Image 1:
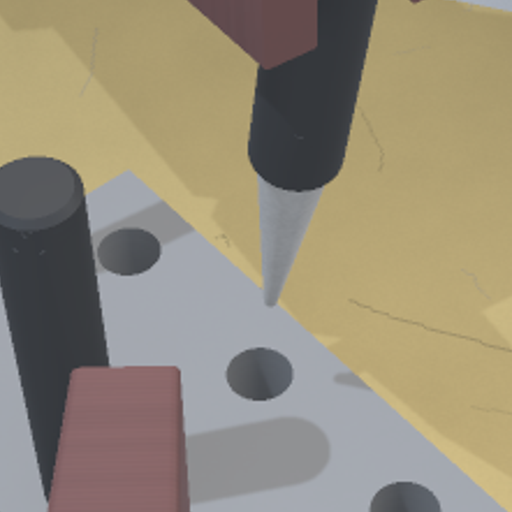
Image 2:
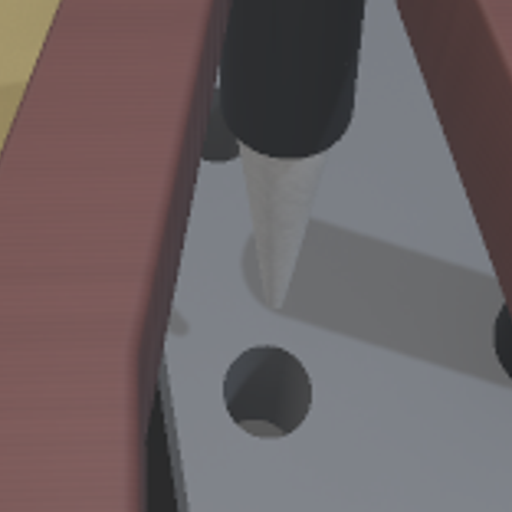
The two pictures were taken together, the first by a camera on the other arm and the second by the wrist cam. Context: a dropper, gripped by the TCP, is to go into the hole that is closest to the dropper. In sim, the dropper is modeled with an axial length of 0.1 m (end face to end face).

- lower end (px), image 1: [270, 301]
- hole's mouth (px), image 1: [259, 374]
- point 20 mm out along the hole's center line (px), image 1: [256, 289]
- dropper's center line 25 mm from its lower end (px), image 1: [287, 203]
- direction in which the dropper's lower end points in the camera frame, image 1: [-0.08, 0.43, 0.90]
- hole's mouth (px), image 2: [267, 391]
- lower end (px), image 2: [274, 300]
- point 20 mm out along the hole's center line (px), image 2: [275, 342]
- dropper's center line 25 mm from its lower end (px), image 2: [282, 172]
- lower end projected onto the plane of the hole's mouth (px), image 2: [266, 355]
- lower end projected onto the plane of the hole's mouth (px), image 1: [273, 391]
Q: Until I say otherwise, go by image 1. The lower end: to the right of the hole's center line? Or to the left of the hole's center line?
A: right
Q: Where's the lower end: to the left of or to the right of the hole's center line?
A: right
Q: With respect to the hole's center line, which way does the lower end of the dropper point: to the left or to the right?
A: left
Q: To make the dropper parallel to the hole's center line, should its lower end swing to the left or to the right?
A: right
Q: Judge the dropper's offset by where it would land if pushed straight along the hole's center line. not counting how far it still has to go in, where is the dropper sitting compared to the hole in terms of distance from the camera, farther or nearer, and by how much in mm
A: nearer, 3.5 mm
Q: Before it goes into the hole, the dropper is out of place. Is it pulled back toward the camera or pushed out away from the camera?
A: Pulled back
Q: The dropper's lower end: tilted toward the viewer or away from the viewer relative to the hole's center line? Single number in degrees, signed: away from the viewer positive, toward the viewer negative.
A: +9.6
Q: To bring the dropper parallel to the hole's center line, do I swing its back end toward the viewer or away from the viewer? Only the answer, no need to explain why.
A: away
